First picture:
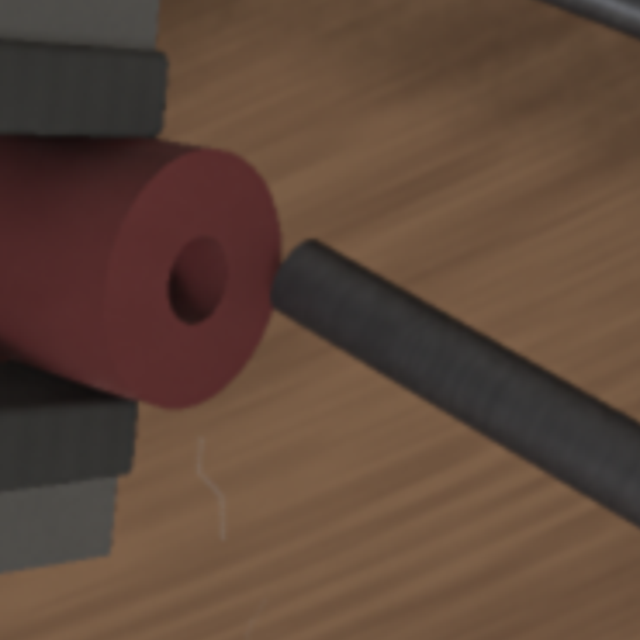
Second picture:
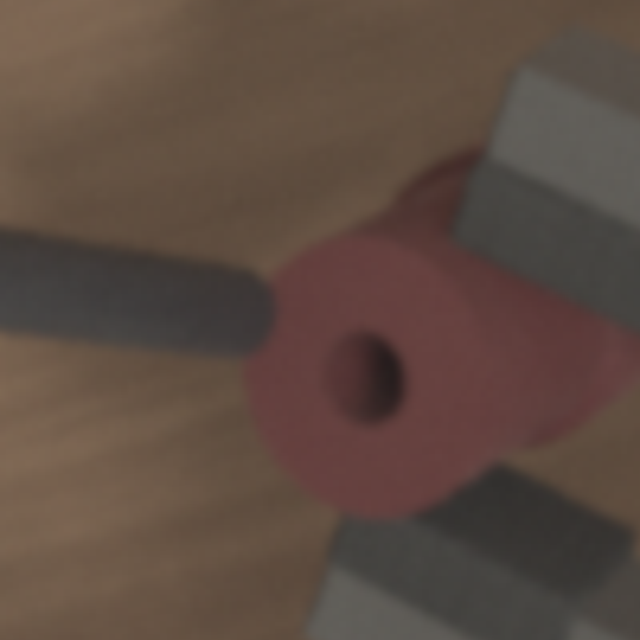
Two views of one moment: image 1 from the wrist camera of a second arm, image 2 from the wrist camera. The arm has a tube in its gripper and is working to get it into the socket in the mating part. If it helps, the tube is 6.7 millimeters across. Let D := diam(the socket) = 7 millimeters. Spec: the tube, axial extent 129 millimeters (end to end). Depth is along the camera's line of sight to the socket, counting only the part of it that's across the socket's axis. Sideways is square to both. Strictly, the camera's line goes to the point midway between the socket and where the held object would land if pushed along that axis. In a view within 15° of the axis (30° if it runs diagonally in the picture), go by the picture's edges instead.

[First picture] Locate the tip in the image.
(296, 275)
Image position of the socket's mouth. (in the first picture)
(198, 280)
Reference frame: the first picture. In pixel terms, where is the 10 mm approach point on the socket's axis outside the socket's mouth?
(300, 304)
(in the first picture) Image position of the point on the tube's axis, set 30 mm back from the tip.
(606, 455)
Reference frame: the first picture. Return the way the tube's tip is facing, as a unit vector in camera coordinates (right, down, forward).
[-0.68, -0.37, 0.63]
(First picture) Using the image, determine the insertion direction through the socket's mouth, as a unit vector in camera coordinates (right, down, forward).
[-0.67, -0.08, 0.74]
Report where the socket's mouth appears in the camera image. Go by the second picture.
(364, 378)
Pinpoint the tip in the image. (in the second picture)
(236, 313)
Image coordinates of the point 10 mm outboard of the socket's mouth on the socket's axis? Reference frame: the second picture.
(295, 417)
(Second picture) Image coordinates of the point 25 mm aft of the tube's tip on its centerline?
(58, 288)
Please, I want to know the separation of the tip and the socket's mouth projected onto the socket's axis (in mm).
1 mm
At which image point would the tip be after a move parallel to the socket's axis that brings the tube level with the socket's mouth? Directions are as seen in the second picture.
(244, 309)
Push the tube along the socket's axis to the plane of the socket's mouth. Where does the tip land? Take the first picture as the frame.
(285, 272)
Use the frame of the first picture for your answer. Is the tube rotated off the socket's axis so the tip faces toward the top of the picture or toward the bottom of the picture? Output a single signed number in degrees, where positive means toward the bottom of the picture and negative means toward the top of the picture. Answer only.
-16
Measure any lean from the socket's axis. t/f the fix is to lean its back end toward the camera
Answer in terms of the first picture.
true
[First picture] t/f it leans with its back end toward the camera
false
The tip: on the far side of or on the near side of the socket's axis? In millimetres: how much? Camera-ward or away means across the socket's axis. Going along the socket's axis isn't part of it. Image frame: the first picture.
Far side, 11 mm
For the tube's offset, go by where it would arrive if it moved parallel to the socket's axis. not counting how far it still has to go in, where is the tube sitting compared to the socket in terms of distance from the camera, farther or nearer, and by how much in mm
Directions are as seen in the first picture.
farther, 11 mm
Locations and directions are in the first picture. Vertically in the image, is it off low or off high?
High
